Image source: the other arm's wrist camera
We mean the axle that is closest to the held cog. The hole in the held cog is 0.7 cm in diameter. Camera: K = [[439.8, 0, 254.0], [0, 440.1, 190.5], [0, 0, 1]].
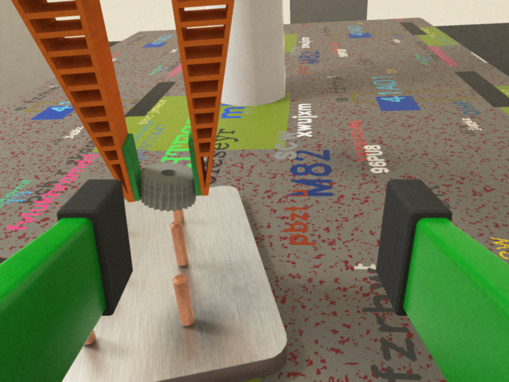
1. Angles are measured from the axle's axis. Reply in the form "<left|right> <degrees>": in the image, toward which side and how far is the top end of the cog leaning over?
right 11

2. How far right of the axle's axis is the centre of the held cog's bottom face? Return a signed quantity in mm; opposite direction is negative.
-1

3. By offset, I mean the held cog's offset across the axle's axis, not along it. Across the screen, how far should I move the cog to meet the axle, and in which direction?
1 mm to the right

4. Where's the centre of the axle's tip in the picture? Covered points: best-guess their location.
[175, 222]

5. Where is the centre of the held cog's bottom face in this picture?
[168, 198]

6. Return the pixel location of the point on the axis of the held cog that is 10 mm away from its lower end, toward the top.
[169, 178]

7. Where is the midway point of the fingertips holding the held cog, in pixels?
[169, 190]

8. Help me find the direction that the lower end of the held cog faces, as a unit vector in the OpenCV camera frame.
[-0.11, 0.90, 0.42]

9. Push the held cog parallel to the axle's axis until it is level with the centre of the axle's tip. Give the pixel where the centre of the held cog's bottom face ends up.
[173, 224]

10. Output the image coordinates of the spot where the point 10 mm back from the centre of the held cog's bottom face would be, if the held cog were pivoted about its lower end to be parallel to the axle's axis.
[164, 178]

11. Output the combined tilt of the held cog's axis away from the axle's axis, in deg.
11°
